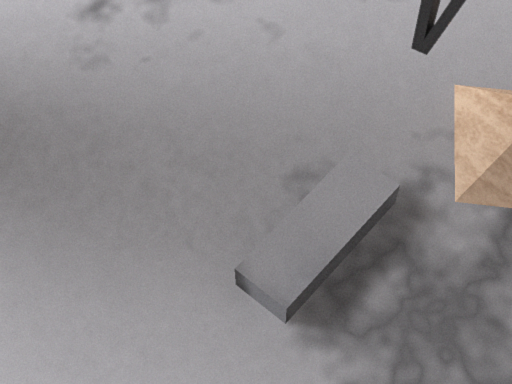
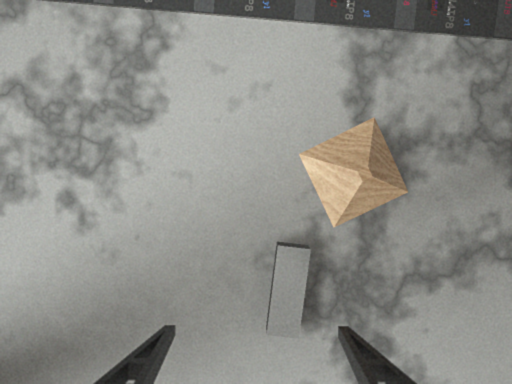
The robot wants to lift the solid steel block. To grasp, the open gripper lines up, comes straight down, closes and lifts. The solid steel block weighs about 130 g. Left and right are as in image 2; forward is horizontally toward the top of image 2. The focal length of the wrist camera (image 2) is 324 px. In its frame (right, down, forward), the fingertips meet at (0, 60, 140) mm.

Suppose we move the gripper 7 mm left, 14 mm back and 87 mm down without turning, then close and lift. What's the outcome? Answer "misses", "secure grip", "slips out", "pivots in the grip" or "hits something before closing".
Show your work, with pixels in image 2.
Open fingertips: (197, 287) and (296, 287)
Their height above the table: 8 mm
Way in: a finger hits the solid steel block at (303, 292).
Answer: hits something before closing
